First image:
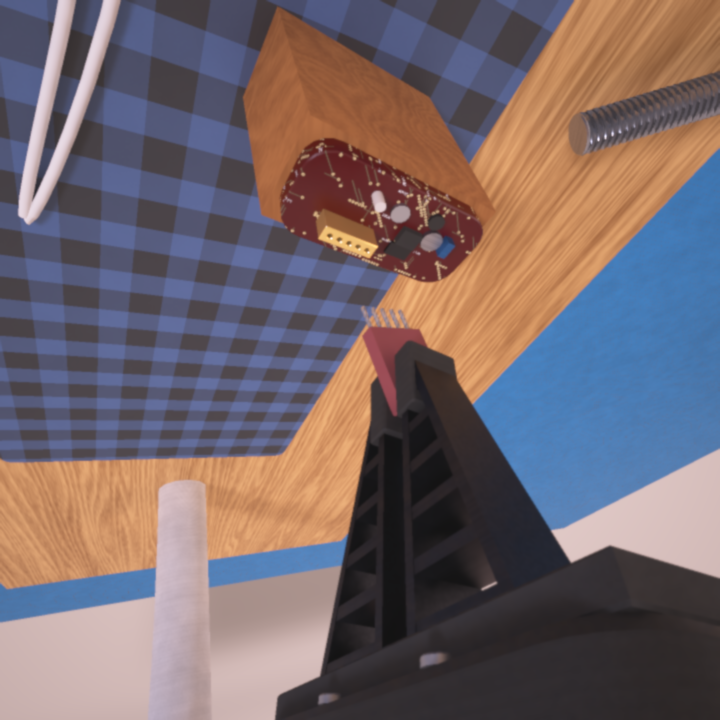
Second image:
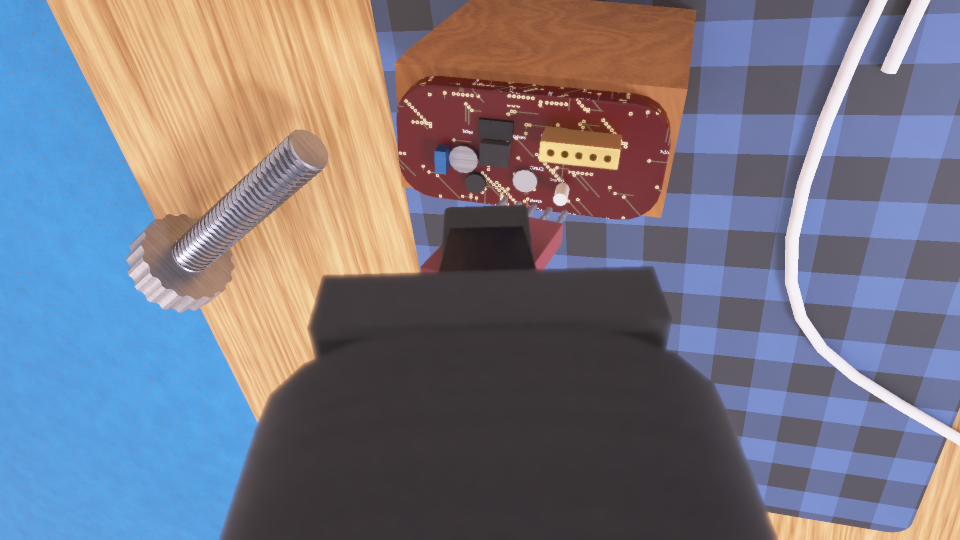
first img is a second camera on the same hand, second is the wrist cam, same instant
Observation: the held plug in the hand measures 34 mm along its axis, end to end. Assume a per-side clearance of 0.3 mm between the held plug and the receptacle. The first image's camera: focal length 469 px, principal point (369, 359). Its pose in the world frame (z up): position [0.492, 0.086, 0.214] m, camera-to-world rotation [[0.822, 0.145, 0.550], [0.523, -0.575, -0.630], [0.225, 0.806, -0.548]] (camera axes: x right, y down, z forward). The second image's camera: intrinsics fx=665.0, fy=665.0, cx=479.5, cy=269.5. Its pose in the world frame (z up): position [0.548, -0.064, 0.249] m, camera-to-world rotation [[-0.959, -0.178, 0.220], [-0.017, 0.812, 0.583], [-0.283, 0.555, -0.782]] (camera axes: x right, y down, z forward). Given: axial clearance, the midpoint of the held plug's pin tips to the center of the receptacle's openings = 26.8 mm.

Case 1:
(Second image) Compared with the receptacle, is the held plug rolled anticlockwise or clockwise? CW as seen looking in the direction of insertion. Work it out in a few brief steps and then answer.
Across its leading end, its midline runs from (501, 200) to (568, 213)
Matched to the receptacle, that would run from (501, 199) to (568, 214)
So it's rolled about 2° anticlockwise
Answer: anticlockwise
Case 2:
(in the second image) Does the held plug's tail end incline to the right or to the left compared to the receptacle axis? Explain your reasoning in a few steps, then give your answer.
Leading end at (534, 206)
10 mm back along its center line: (517, 227)
If it were straight, that would be at (527, 230)
The difference has a component of 10.8 px to the left
At about 4.91 px/mm, that's 10.8 / 4.91 = 2.2 mm
Its tail end leans asin(2.2 / 10) = 13° that way, so its leading end points to the right
Answer: left
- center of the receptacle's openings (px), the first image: (348, 243)
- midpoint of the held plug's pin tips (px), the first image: (381, 309)
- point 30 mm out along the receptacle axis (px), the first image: (362, 311)
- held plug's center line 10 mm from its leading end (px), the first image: (393, 336)
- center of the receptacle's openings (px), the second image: (578, 156)
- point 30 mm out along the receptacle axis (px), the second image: (566, 217)
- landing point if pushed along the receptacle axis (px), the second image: (549, 153)
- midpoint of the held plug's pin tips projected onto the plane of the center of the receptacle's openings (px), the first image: (367, 250)
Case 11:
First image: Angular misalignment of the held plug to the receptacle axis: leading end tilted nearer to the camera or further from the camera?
nearer
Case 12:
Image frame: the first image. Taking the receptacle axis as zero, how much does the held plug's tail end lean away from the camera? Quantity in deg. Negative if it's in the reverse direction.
+10
